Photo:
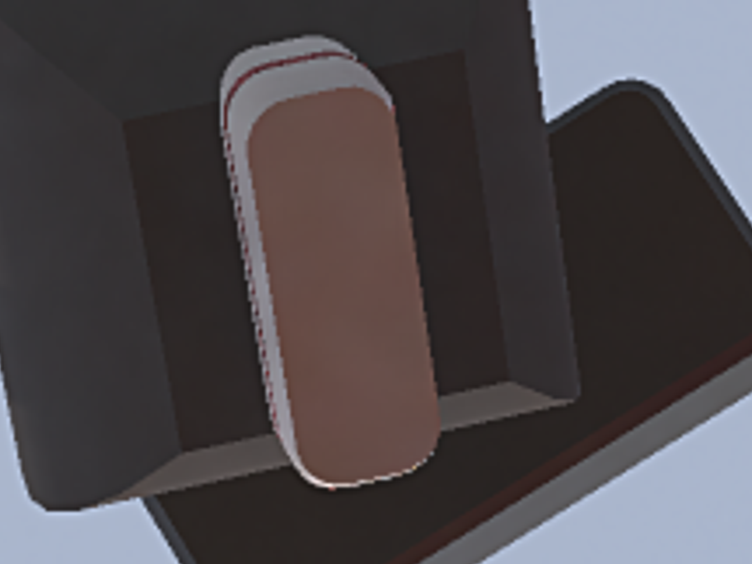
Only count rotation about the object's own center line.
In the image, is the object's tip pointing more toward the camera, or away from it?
toward
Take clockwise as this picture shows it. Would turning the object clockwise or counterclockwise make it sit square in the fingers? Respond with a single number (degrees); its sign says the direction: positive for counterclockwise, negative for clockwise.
+22
